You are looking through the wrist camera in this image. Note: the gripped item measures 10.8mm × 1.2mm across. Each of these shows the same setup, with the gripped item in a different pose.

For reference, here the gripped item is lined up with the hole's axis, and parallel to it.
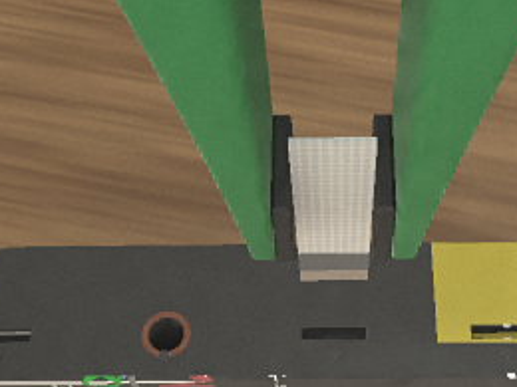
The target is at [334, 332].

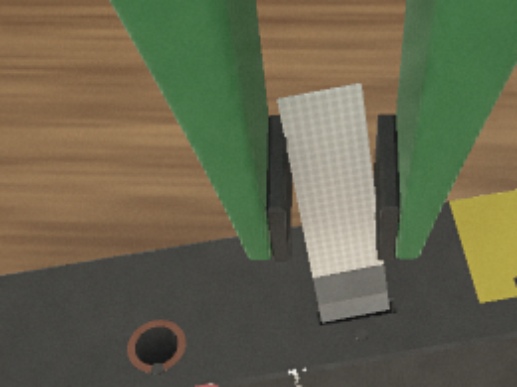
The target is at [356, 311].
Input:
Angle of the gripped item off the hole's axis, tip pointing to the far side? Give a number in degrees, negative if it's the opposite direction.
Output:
-11

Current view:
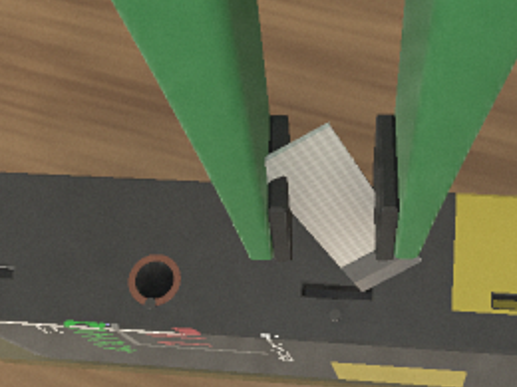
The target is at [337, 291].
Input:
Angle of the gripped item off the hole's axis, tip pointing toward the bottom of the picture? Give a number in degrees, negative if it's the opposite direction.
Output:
7

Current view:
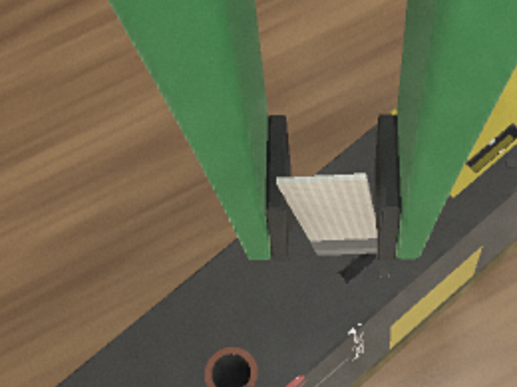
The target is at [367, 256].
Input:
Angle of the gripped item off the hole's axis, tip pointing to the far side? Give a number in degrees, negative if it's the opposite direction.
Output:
7

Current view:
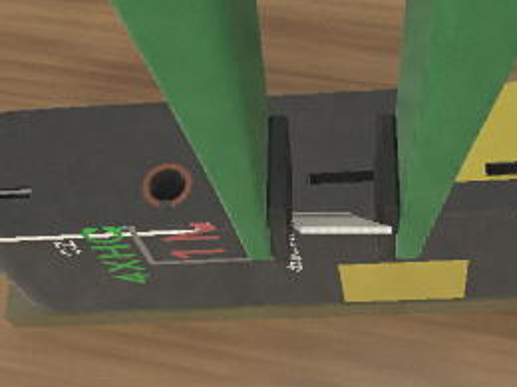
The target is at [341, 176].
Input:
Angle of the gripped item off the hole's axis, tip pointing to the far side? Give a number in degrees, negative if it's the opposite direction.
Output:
30

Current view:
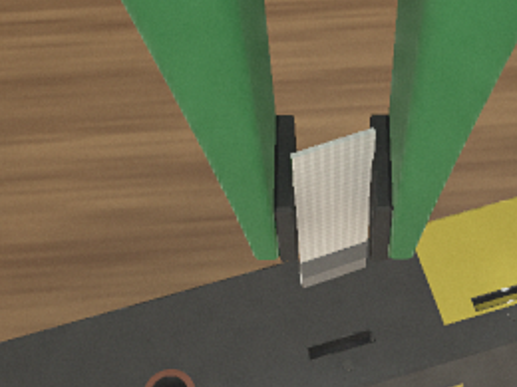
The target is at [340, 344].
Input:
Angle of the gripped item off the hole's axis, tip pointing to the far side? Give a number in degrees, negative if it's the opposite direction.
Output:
1

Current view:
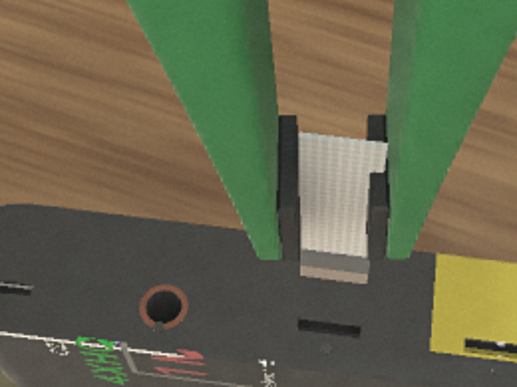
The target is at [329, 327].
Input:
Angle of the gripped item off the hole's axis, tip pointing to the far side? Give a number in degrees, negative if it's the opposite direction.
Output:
2

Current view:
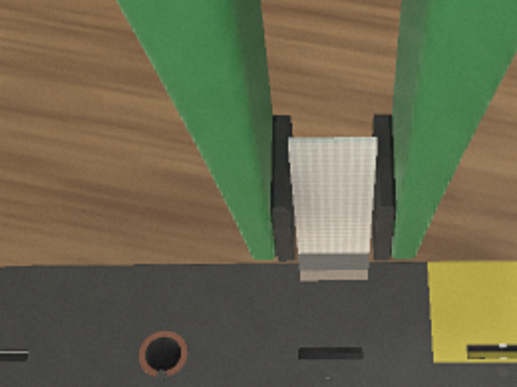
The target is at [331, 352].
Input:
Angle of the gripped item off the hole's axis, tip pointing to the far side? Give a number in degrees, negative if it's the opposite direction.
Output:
0
